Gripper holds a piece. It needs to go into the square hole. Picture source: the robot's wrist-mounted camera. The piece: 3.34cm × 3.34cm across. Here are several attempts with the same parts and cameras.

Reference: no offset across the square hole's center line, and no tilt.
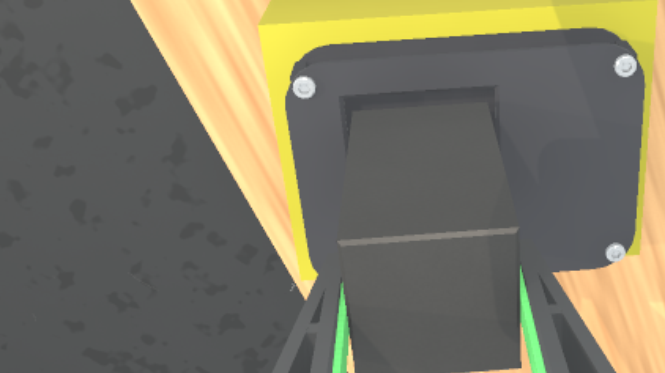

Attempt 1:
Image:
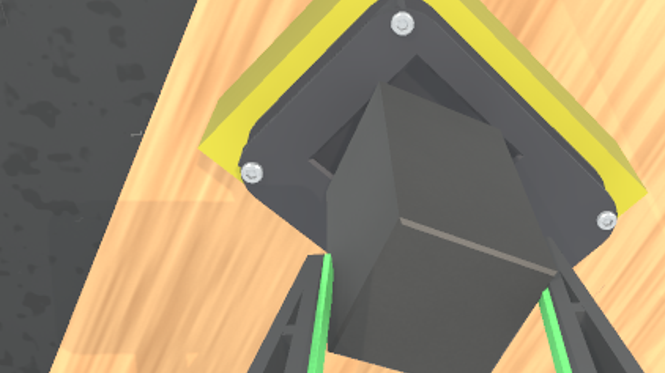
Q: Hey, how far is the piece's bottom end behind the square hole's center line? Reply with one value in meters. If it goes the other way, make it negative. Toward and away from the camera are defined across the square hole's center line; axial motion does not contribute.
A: -0.0014

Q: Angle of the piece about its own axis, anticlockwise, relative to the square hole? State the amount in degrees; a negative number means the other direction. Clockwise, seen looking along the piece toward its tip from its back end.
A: +19.7

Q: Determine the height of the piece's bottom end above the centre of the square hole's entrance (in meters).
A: 0.0031 m

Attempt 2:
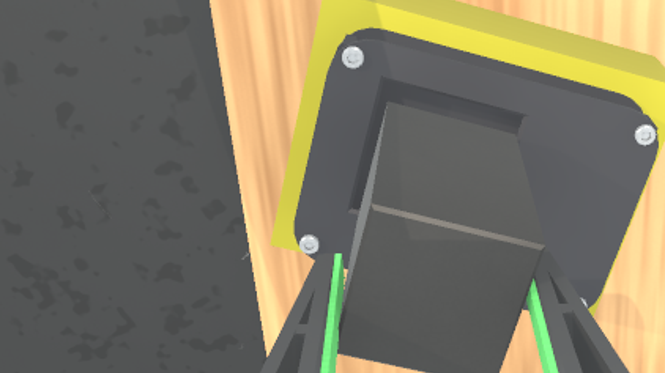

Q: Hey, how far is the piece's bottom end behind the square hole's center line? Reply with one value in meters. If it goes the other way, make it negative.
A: 0.0000

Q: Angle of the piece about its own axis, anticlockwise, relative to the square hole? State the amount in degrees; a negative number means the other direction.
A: 0.0

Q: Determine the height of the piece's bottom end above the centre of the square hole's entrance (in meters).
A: 0.0079 m

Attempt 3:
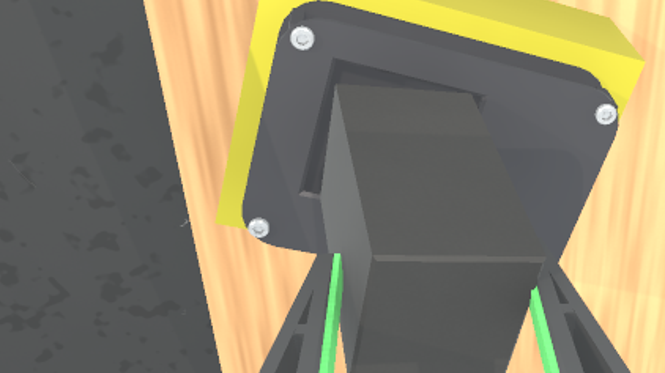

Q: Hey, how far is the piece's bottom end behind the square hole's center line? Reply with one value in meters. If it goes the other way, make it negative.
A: -0.0026

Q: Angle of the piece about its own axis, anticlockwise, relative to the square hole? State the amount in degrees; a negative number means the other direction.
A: +6.7

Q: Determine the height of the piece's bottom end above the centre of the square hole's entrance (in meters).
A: 0.0042 m

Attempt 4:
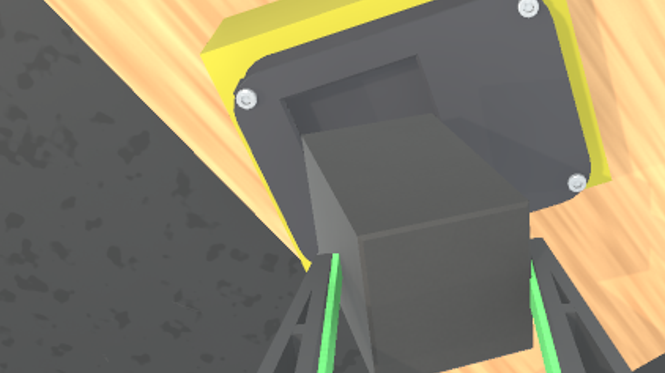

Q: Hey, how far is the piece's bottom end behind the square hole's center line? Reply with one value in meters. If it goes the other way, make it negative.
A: +0.0020

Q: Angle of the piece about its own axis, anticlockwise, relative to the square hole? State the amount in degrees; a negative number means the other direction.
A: -14.8

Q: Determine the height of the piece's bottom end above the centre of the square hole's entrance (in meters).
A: 0.0229 m

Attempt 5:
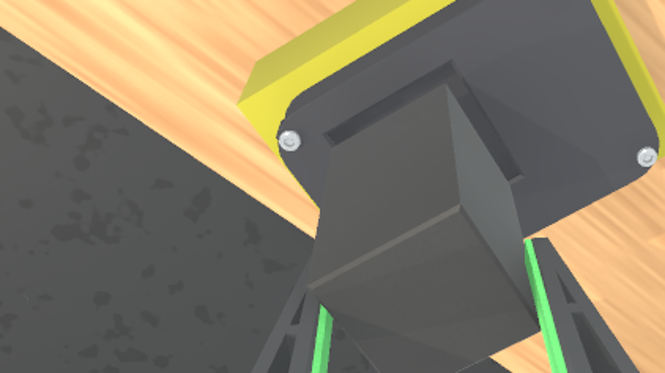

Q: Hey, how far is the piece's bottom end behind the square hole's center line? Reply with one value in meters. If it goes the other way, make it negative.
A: -0.0020

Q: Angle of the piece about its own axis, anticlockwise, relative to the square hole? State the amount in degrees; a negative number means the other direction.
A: 0.0

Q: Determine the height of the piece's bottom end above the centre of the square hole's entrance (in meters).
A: 0.0096 m

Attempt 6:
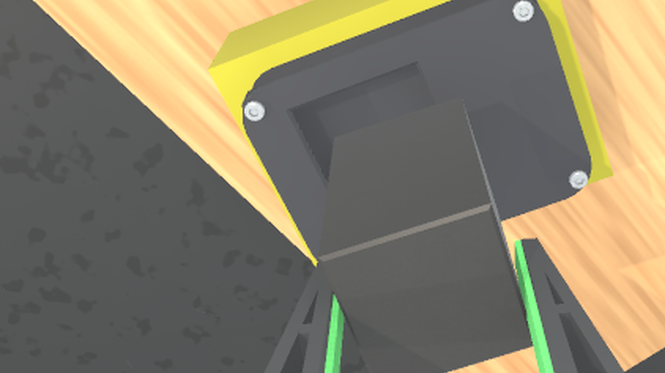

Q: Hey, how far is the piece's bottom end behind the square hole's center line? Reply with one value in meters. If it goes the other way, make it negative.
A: -0.0046

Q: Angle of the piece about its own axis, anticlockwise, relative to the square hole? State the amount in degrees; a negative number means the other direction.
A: -3.2

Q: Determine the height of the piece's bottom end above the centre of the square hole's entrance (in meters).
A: 0.0268 m

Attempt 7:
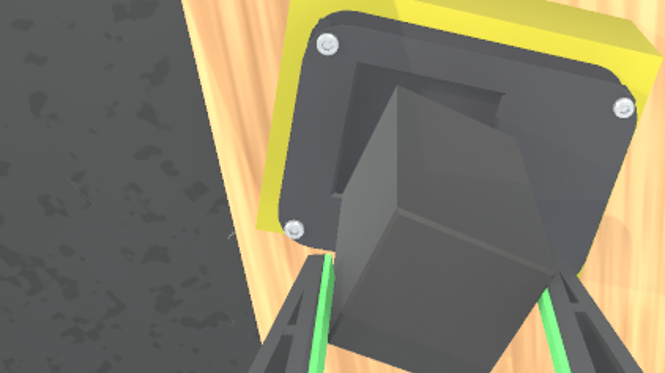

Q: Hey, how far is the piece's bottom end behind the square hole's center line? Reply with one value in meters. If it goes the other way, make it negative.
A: +0.0005

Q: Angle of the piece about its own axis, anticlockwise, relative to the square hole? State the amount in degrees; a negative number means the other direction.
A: -13.2

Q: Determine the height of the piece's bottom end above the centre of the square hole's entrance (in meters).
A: 0.0108 m
